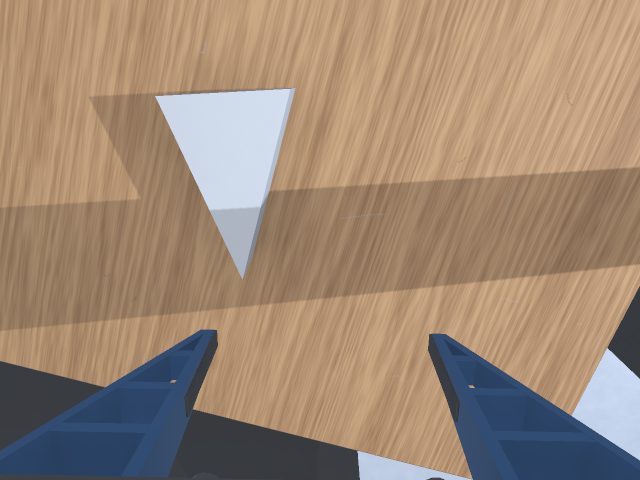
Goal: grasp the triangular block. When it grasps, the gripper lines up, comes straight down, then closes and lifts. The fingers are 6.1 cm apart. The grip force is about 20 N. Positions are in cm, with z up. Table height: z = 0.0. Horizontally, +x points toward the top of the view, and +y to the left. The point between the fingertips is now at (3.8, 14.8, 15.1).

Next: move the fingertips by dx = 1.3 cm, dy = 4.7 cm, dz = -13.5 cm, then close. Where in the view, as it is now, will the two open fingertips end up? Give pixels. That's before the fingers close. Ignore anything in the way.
(181, 192) and (295, 194)

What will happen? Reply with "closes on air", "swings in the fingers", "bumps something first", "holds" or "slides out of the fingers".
holds

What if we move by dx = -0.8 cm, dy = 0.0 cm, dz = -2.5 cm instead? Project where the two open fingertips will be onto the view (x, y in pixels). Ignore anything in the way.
(234, 324) and (412, 327)

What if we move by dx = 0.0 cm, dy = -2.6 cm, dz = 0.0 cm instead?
(308, 338) and (520, 342)

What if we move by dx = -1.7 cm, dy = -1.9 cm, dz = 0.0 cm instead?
(285, 387) and (490, 391)
